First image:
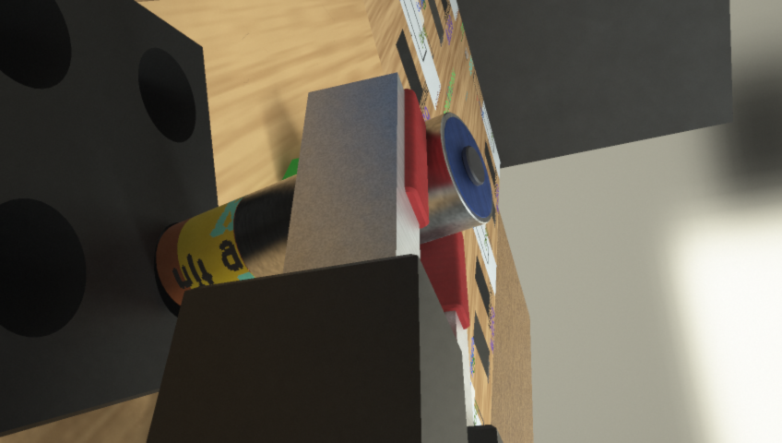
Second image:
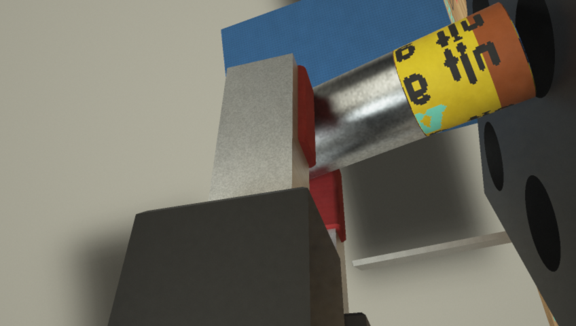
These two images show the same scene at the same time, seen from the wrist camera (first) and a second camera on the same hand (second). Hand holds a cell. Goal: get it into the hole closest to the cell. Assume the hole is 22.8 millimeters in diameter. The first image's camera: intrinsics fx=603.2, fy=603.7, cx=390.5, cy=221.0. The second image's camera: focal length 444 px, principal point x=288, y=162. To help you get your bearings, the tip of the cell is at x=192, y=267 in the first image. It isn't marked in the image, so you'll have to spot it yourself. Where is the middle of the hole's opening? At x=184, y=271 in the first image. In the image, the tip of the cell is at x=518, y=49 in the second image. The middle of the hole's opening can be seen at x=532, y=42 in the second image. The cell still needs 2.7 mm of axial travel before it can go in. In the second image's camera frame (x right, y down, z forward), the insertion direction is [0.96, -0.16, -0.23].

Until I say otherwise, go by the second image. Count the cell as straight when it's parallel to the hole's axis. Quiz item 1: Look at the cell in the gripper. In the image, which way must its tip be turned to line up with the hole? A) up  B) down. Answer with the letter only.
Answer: B

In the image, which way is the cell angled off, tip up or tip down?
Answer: Tip up

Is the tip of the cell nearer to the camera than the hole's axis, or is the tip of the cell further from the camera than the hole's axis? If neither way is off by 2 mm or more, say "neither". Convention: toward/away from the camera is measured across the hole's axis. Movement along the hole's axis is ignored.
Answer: neither

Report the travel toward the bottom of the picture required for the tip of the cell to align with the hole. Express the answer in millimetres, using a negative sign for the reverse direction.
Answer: -0.7

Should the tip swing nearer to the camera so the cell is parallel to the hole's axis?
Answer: No

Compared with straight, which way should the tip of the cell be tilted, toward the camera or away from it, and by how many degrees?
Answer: Away from the camera, 9°

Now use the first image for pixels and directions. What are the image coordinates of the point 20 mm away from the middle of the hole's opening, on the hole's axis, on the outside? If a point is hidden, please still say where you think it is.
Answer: x=263, y=258

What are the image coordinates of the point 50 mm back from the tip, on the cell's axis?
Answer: x=375, y=200

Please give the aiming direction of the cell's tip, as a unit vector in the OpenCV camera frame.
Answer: [-0.85, 0.29, 0.44]

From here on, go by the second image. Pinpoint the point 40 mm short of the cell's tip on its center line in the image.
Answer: x=343, y=121

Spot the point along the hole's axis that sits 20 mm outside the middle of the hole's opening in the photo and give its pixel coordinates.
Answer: x=431, y=63

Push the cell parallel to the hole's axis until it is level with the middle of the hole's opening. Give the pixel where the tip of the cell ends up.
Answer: x=532, y=46

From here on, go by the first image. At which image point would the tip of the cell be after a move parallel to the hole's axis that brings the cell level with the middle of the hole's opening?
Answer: x=182, y=268

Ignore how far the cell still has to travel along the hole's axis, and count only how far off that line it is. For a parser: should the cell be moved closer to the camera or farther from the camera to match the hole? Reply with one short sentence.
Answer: It should be moved farther from the camera.

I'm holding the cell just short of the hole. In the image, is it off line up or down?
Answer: up

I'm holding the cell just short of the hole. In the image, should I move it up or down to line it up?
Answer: down
